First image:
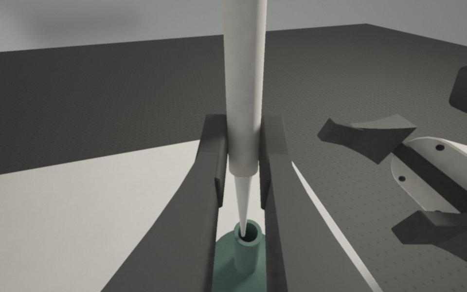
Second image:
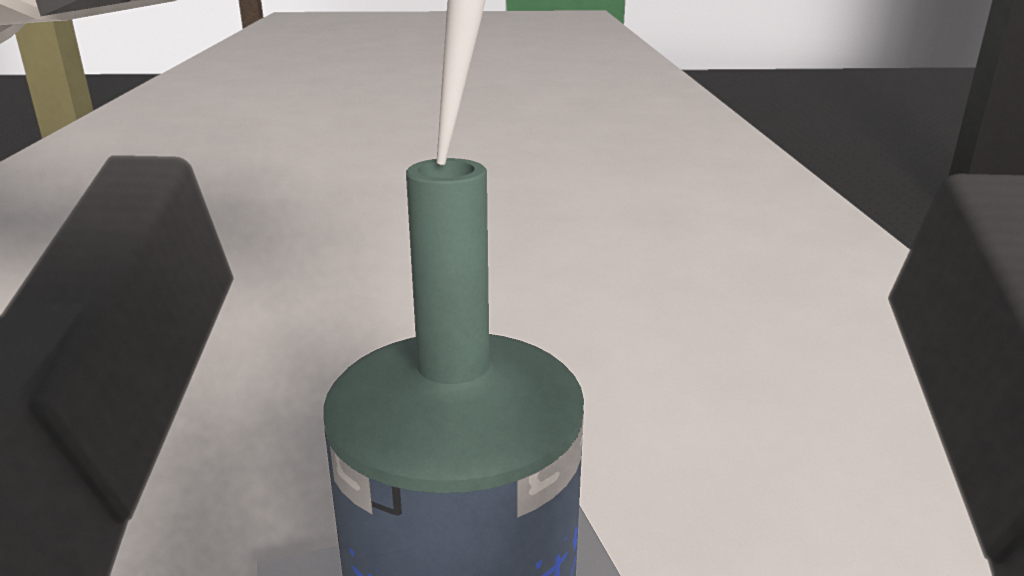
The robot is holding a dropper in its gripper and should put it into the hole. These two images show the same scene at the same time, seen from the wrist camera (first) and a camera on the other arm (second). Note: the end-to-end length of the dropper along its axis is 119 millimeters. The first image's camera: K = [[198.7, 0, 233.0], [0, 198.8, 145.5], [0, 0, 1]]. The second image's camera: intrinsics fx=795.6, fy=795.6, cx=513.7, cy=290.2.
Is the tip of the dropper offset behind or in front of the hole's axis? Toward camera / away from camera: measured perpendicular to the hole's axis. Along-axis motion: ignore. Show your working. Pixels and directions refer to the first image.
The first image: lower end at [243, 235], hole at [247, 232]
The second image: lower end at [440, 162], hole at [446, 169]
Let g be the gap along the axis, d the offset away from the first image's camera, and s the offset to the right in the first image
s ≈ -2.5 mm
In the first image it looks -1.9 mm out along the axis: 0.44 g + 0.9 d + 0.02 s = -1.9
In the second image it looks 1.2 mm out along the axis: 0.96 g - 0.11 d - 0.27 s = 1.2
Solving: g = 0.3 mm, d = -2.2 mm
Answer: in front
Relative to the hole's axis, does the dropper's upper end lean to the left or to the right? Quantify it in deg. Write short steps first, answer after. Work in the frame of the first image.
Lower end at [243, 235]
50 mm back along its center line: [243, 157]
If it were straight, that would be at [244, 173]
The difference has a component of 2.6 px to the left
At about 2.52 px/mm, that's 2.6 / 2.52 = 1.0 mm
Its upper end leans asin(1.0 / 50) = 1° that way, so its lower end points to the right
Answer: left, 1°
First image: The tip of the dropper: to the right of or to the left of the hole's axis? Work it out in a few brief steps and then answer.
Lower end at [243, 235], hole at [247, 232]
Gap along the axis ≈ 0.3 mm
Pushed straight in, it lands at [243, 235]
Its miss has a component of 4.7 px to the left
Scale that way ≈ 1.84 px/mm
Offset = 4.7 / 1.84 = 2.6 mm
Answer: left
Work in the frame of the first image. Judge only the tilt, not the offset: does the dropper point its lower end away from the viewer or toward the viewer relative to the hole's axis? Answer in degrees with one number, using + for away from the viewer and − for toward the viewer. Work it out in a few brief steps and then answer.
Lower end at [243, 235]
50 mm back along its center line: [243, 157]
If it were straight, that would be at [244, 173]
The difference has a component of 17.3 px away from the viewer
At about 1.82 px/mm, that's 17.3 / 1.82 = 9.5 mm
Its upper end leans asin(9.5 / 50) = 11° that way, so its lower end points toward the viewer
Answer: -11
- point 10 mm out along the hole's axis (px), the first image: [248, 222]
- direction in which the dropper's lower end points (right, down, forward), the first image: [0.02, 0.87, 0.49]
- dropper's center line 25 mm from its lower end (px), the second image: [460, 35]
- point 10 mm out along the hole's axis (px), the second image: [444, 118]
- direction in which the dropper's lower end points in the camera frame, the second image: [-0.19, 0.87, 0.46]
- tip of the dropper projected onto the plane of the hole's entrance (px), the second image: [441, 164]
